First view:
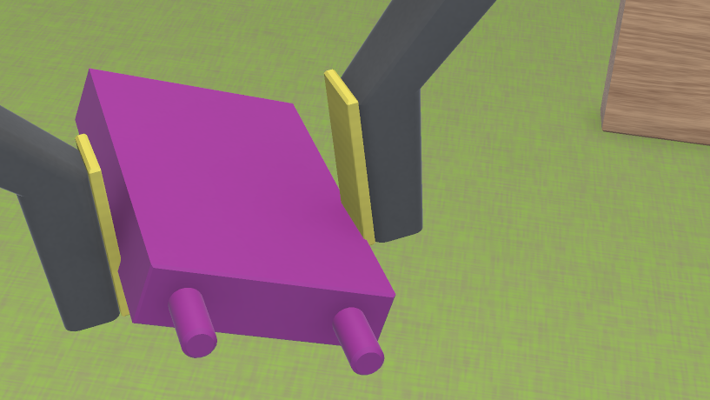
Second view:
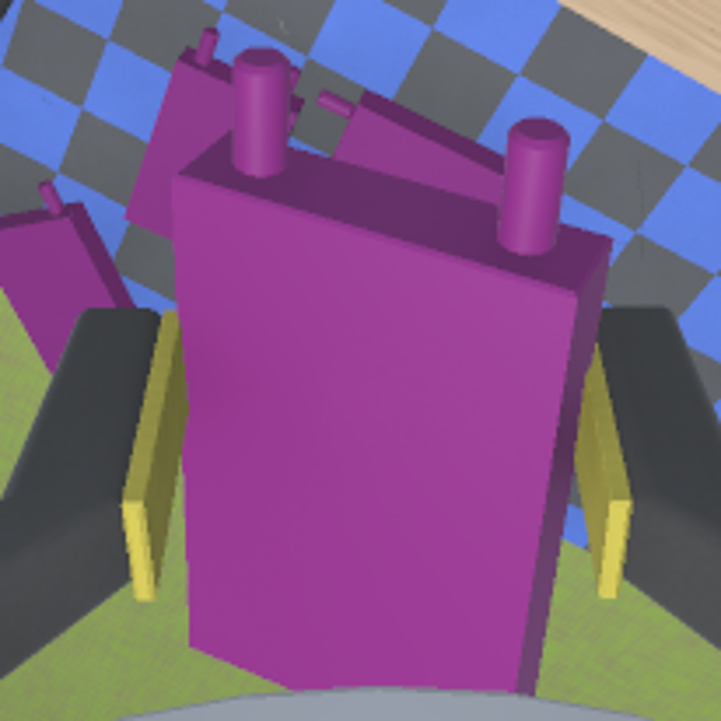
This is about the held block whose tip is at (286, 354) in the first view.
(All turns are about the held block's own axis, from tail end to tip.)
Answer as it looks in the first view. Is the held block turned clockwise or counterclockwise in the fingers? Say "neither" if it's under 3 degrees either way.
Clockwise
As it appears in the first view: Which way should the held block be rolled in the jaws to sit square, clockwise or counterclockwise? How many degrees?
Counterclockwise, 25 degrees
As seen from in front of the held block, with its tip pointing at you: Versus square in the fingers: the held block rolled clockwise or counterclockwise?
Clockwise
